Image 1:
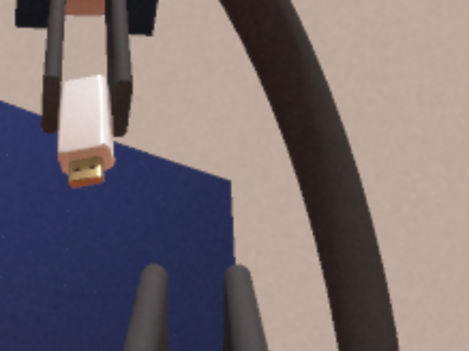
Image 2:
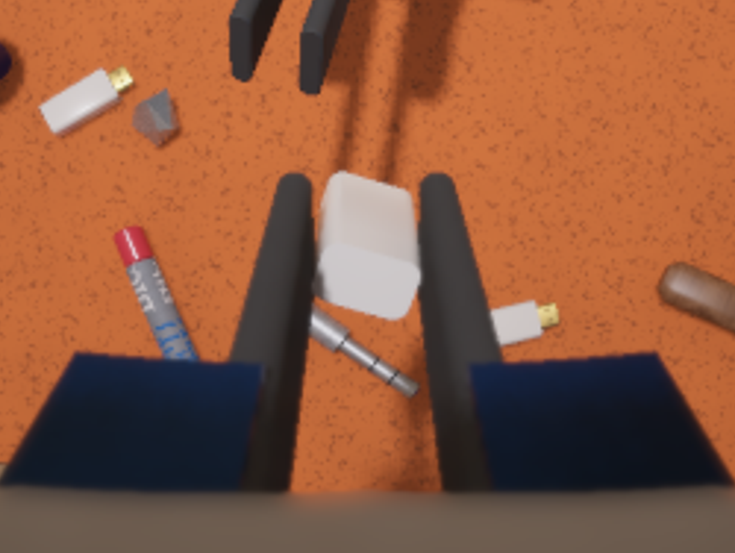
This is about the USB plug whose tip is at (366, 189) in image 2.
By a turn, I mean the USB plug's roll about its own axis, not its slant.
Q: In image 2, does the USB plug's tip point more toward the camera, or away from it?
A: Away

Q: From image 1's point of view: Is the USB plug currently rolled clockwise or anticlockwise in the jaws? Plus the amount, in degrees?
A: 18° anticlockwise

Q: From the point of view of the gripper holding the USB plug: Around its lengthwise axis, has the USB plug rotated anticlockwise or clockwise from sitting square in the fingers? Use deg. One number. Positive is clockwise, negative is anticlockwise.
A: 18
